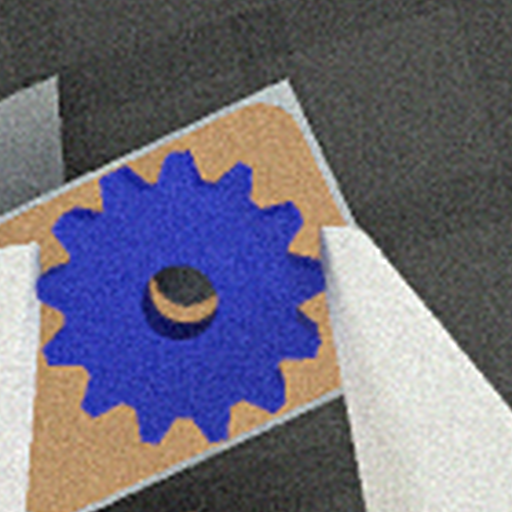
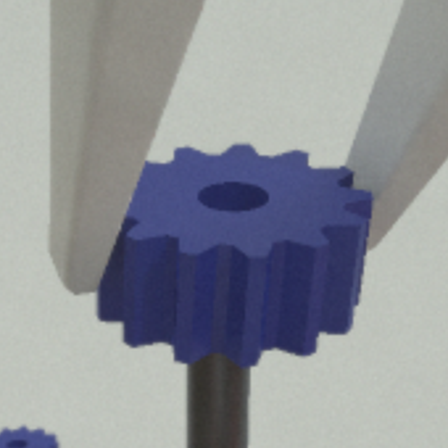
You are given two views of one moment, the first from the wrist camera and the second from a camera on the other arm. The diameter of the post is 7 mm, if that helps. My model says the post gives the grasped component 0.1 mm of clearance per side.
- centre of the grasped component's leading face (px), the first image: (186, 287)
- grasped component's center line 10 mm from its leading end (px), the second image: (231, 213)
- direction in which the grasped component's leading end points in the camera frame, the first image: [0.03, -0.11, 0.99]
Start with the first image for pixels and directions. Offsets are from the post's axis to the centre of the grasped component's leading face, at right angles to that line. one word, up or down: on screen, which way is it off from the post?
down
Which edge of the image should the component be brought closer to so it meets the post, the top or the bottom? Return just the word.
top
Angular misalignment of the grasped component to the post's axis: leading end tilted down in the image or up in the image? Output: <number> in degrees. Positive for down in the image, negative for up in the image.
-6
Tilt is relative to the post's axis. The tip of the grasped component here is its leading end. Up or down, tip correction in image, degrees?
Down 6°
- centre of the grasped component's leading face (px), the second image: (225, 302)
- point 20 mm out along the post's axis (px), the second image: (221, 125)
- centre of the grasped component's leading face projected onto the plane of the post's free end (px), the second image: (224, 317)
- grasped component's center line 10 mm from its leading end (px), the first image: (180, 300)
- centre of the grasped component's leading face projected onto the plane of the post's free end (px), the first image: (187, 286)
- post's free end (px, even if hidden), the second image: (219, 312)
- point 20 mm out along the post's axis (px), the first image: (171, 274)
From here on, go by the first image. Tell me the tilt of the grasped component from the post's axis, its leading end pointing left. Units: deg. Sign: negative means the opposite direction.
1
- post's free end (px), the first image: (186, 272)
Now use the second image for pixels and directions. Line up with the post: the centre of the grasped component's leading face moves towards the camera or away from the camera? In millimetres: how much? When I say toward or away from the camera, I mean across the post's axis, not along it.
1.3 mm away
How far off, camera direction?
1.3 mm too close to the camera.
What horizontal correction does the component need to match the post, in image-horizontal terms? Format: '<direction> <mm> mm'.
left 0.6 mm
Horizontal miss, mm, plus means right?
0.6 mm
